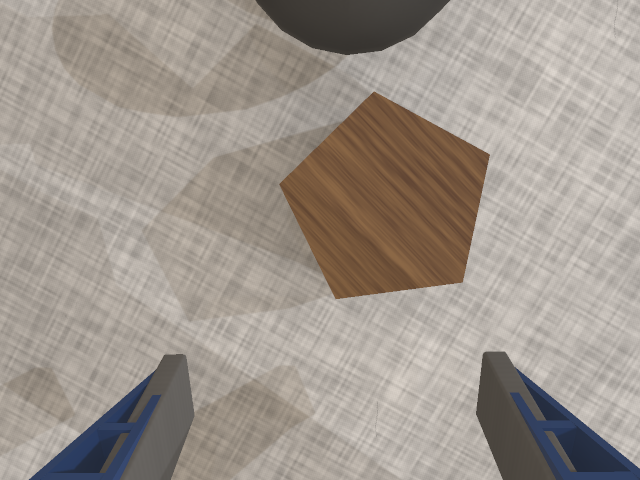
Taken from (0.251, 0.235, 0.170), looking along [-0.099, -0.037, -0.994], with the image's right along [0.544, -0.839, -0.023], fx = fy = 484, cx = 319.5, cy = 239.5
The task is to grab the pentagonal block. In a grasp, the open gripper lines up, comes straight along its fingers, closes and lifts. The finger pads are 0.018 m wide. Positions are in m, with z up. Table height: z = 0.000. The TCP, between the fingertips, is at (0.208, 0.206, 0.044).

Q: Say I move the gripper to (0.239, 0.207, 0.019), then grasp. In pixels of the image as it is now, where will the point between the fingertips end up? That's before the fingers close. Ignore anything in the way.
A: (385, 271)

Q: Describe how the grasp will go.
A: It's held firmly, and lifts cleanly.

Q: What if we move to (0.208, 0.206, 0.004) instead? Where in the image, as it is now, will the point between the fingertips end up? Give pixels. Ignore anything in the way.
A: (333, 339)

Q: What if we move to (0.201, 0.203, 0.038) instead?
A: (328, 399)

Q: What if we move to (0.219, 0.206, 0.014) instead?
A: (352, 320)

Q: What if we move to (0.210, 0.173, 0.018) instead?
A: (421, 401)

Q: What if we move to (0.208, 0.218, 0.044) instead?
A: (295, 360)

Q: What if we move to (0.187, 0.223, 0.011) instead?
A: (258, 367)
